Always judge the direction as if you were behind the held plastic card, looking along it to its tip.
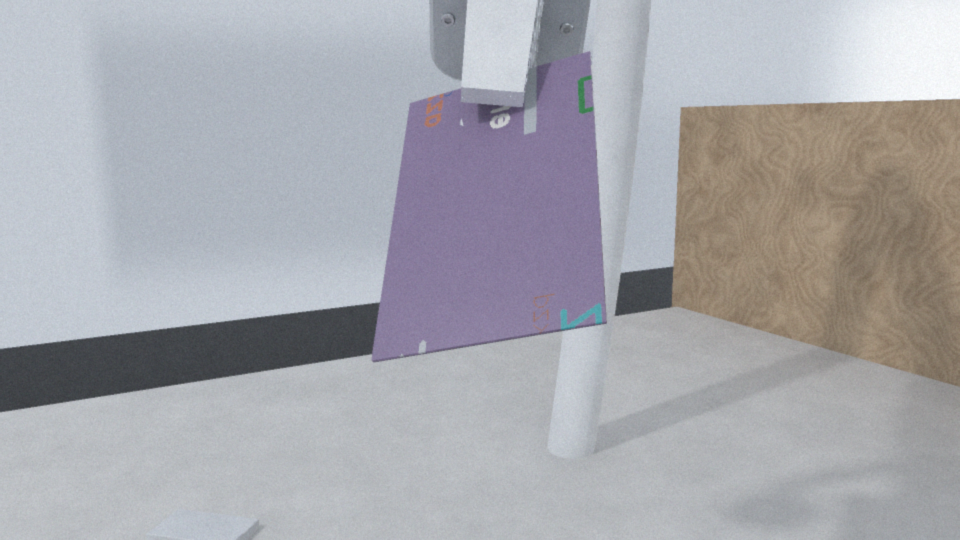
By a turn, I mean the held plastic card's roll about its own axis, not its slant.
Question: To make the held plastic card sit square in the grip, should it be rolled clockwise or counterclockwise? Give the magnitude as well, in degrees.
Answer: 24 degrees counterclockwise
